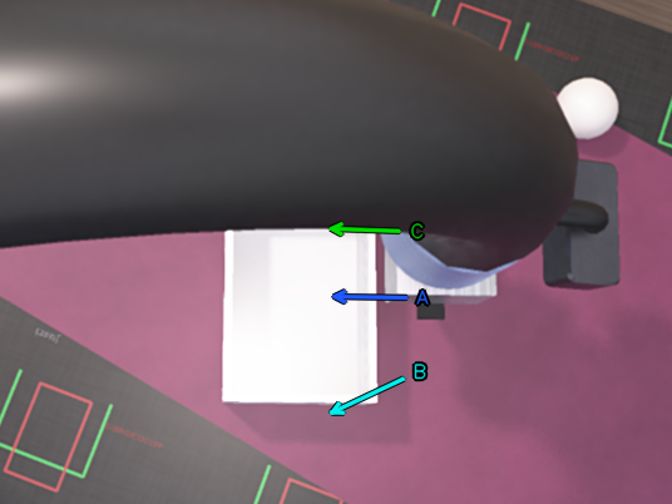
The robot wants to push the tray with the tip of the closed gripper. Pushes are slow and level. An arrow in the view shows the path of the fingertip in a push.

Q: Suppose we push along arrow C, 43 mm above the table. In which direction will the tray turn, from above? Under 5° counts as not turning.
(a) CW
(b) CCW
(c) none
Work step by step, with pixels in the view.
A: The push goes from (399, 231) to (331, 228).
In the view, it goes mostly left.
The center of mass is at (295, 297). Projected to the push's height, it's at (298, 293).
The push's line passes above the center of mass.
Pushing left, above the center of mass, turns it counterclockwise.
Answer: b
